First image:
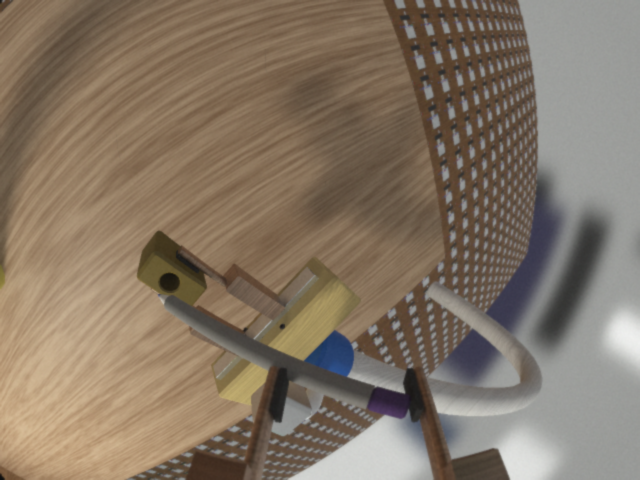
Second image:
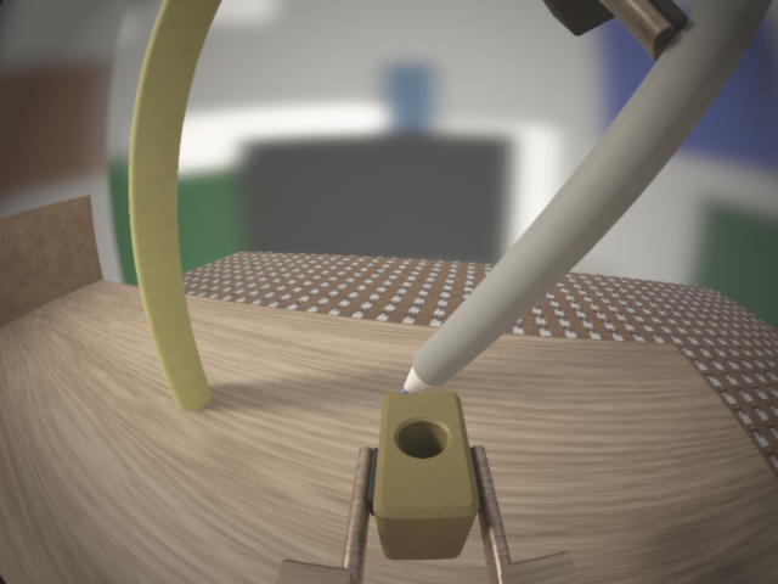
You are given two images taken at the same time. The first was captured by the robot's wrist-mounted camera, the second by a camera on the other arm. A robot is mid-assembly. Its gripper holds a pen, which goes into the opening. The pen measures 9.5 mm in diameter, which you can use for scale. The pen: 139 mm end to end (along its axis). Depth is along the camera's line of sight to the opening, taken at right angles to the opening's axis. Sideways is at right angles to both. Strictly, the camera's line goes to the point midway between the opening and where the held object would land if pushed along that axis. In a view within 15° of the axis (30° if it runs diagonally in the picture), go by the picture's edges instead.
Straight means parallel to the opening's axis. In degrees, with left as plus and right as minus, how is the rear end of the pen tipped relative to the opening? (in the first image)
-32°

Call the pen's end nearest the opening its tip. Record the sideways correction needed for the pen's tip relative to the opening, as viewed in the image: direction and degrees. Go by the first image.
Right, 32°
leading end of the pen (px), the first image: x=158, y=294
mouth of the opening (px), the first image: x=169, y=282
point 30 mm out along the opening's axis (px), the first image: x=171, y=313
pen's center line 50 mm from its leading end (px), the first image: x=212, y=329
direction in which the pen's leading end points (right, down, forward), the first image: [-0.92, -0.19, 0.34]
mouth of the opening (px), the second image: x=422, y=436
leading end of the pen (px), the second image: x=403, y=392
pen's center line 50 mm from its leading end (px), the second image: x=542, y=256
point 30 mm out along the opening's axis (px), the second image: x=426, y=343
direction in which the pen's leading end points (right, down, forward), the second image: [-0.45, 0.63, 0.63]
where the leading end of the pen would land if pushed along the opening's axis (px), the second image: x=403, y=422
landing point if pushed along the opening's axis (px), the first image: x=158, y=284
